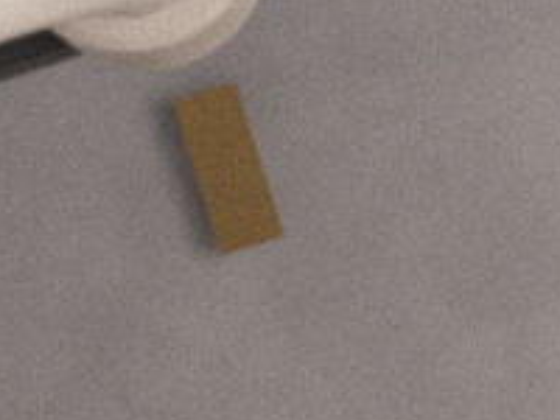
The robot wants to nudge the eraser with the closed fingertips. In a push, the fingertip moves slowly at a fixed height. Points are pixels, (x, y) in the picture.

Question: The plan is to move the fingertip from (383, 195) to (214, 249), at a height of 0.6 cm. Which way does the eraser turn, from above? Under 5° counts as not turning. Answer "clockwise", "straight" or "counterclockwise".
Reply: clockwise
